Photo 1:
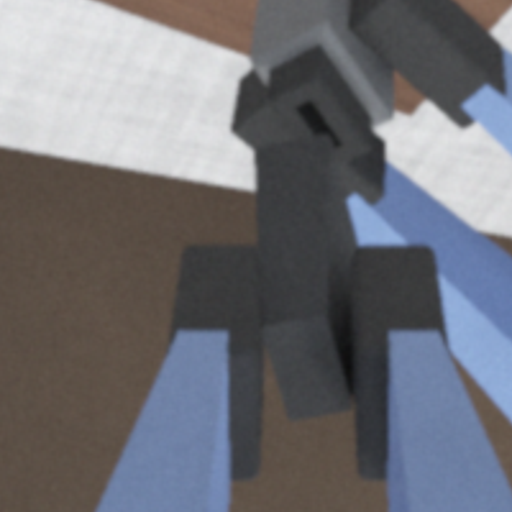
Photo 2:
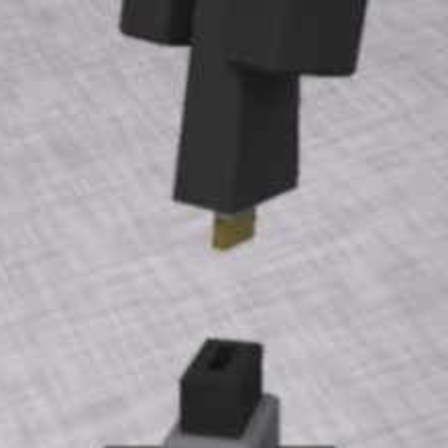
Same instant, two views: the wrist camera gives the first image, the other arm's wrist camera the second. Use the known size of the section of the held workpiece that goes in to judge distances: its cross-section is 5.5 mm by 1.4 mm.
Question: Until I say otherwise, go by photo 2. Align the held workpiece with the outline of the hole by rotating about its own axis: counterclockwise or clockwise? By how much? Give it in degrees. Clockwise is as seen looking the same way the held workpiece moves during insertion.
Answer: 19 degrees counterclockwise
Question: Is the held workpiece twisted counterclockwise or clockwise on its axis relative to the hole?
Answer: Clockwise
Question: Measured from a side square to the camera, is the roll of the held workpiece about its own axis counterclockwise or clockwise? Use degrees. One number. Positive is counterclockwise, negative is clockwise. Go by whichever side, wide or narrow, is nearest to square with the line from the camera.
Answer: -31
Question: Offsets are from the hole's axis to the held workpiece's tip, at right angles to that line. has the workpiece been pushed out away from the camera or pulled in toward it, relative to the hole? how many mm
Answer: pushed out away from the camera, 1.9 mm
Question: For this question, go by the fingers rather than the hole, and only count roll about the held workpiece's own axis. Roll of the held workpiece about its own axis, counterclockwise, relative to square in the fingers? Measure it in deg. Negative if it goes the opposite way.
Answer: 13
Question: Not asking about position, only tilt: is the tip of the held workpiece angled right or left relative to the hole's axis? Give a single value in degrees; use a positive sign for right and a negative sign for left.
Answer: -4
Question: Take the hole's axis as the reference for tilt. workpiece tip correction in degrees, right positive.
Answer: 4
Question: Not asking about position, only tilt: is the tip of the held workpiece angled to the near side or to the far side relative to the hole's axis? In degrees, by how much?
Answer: 0 degrees
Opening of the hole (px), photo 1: x=318, y=126
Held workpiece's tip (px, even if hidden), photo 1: x=307, y=171
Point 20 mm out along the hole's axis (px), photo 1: x=309, y=249
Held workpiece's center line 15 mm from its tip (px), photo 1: x=307, y=264
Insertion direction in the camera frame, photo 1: [0.05, -0.48, 0.87]
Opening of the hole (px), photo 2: x=222, y=358
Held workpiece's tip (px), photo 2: x=233, y=243
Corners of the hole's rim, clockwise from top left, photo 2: x=220, y=345, x=238, y=347, x=224, y=371, x=205, y=369
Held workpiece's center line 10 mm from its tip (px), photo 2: x=240, y=141
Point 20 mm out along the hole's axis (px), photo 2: x=221, y=158
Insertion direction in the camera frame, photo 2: [0.00, 0.94, 0.34]
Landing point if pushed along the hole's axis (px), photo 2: x=233, y=350
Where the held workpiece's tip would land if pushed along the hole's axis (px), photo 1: x=312, y=107
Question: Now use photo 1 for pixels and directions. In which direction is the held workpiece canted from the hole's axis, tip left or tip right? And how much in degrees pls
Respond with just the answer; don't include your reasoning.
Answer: 2 degrees left
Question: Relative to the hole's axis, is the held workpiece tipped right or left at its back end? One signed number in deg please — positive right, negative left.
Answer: 2
